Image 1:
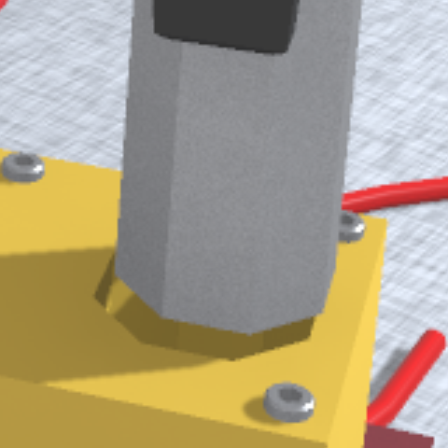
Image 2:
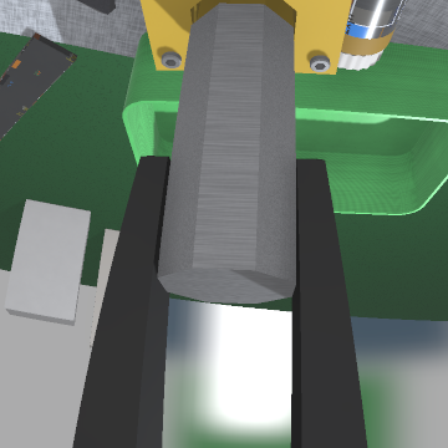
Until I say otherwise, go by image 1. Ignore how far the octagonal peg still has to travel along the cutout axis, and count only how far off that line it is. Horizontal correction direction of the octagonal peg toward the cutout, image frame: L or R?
L
